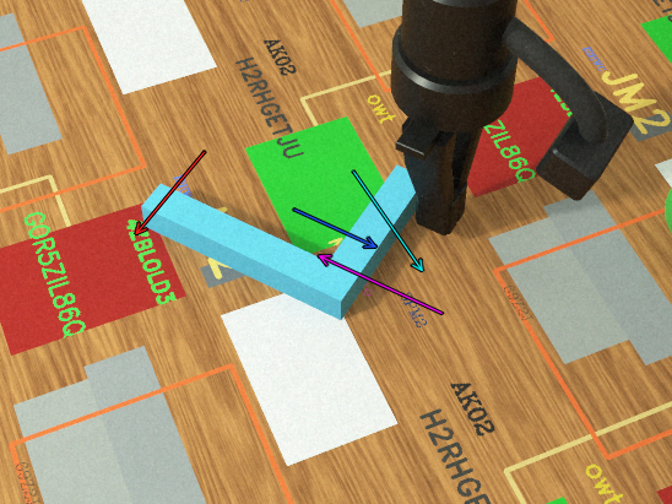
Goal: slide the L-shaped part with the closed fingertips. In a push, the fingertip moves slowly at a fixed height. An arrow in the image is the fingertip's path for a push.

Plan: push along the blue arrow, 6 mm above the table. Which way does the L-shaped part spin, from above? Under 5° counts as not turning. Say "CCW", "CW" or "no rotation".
CW
